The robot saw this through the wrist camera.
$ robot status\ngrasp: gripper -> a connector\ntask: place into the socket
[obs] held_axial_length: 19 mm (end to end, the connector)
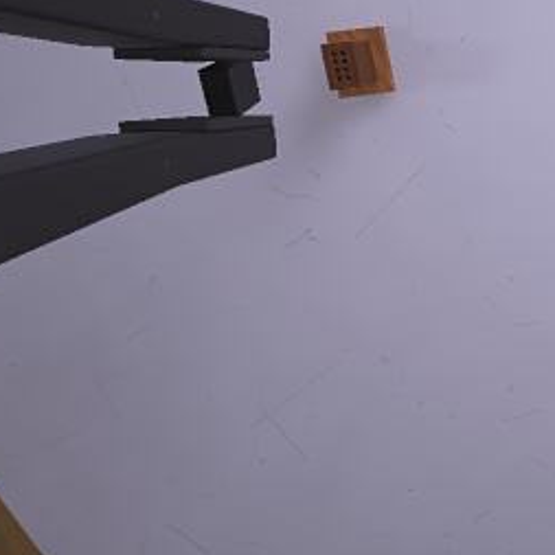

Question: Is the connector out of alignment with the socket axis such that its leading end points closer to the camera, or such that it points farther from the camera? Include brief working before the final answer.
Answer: Leading end at (253, 72)
10 mm back along its center line: (236, 83)
If it were straight, that would be at (231, 76)
The difference has a component of 2.6 px closer to the camera
At about 4.46 px/mm, that's 2.6 / 4.46 = 0.6 mm
Its tail end leans asin(0.6 / 10) = 3° that way, so its leading end points farther from the camera
Final answer: farther
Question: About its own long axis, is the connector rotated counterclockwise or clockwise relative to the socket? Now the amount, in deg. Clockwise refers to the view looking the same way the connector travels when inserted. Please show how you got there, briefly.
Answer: Across its leading end, its midline runs from (250, 56) to (257, 88)
Matched to the socket, that would run from (248, 56) to (258, 88)
So it's rolled about 5° clockwise
Final answer: clockwise, 5 degrees
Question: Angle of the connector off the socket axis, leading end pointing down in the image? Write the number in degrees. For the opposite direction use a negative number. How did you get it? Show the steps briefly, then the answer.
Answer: Leading end at (253, 72)
10 mm back along its center line: (236, 83)
If it were straight, that would be at (231, 76)
The difference has a component of 7.6 px down in the image
At about 4.29 px/mm, that's 7.6 / 4.29 = 1.8 mm
Its tail end leans asin(1.8 / 10) = 10° that way, so its leading end points up in the image
Final answer: -10
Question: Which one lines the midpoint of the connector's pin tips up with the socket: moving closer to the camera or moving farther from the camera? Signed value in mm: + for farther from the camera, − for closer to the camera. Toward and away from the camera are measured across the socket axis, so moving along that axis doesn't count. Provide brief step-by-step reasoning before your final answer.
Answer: Leading end at (253, 72), socket at (340, 66)
Gap along the axis ≈ 31.7 mm
Pushed straight in, it lands at (308, 63)
Its miss has a component of 30.6 px farther from the camera
Scale that way ≈ 3.41 px/mm
Offset = 30.6 / 3.41 = 9.0 mm
Final answer: -9.0
